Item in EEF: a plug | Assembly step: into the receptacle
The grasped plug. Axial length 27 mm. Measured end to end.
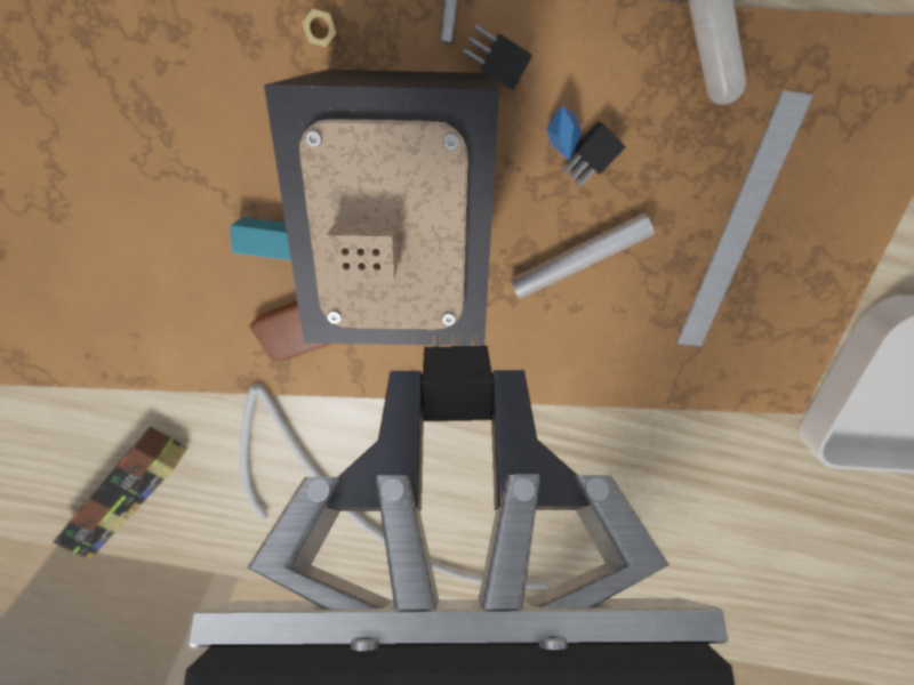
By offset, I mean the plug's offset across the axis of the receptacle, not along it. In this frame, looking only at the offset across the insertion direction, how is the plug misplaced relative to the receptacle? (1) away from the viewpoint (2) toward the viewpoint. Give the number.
1

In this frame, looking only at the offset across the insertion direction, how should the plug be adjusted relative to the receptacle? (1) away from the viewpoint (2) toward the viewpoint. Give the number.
2

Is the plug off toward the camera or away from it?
away

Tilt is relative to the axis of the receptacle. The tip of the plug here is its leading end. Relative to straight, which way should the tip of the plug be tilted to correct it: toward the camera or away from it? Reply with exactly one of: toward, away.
toward

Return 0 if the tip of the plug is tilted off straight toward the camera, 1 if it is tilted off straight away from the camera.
1

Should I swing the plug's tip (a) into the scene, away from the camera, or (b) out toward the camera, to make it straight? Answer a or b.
b

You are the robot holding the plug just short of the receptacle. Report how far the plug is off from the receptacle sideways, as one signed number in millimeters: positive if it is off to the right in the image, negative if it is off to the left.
+32.6 mm

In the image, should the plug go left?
Yes

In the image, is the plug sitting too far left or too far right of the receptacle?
Right
